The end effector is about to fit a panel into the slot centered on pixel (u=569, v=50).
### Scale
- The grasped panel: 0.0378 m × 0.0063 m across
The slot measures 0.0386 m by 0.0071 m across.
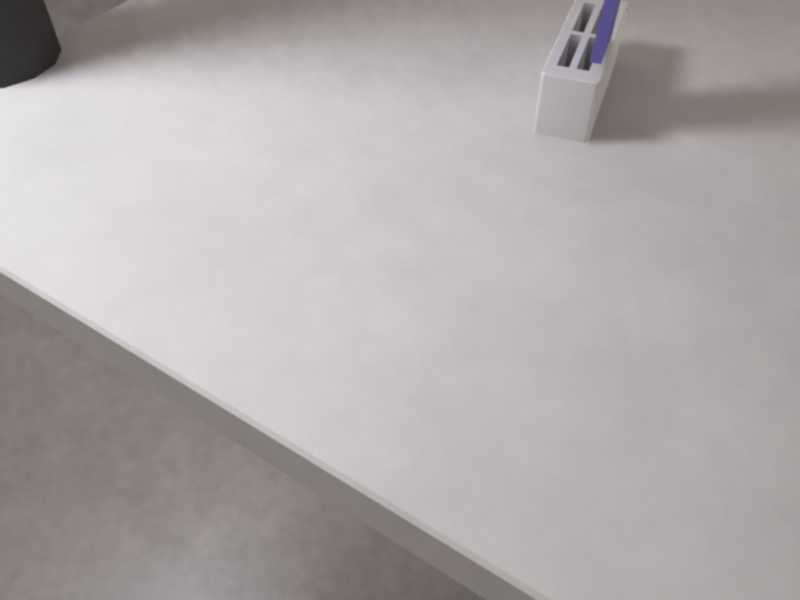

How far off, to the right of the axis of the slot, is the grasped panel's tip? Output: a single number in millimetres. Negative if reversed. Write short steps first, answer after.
Lower end at [600, 48], slot at [569, 50]
Gap along the axis ≈ 5.6 mm
Pushed straight in, it lands at [599, 57]
Its miss has a component of 30.1 px to the right
Scale that way ≈ 1.77 px/mm
Offset = 30.1 / 1.77 = 17.0 mm
So: +17.0
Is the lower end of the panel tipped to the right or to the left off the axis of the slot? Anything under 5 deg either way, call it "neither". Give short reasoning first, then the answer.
Lower end at [600, 48]
20 mm back along its center line: [609, 14]
If it were straight, that would be at [607, 14]
The difference has a component of 1.5 px to the right
At about 1.87 px/mm, that's 1.5 / 1.87 = 0.8 mm
Its rear end leans asin(0.8 / 20) = 2° that way, so its lower end points to the left
So: neither
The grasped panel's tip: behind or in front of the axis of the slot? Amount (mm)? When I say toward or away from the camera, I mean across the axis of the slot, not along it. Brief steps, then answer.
Lower end at [600, 48], slot at [569, 50]
Gap along the axis ≈ 5.6 mm
Pushed straight in, it lands at [599, 57]
Its miss has a component of 4.0 px toward the viewer
Scale that way ≈ 0.87 px/mm
Offset = 4.0 / 0.87 = 4.6 mm
So: 4.6 mm in front
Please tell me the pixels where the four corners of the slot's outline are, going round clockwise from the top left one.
[570, 33], [582, 35], [569, 67], [556, 65]
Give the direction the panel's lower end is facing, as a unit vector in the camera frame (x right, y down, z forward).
[-0.04, 0.70, 0.71]
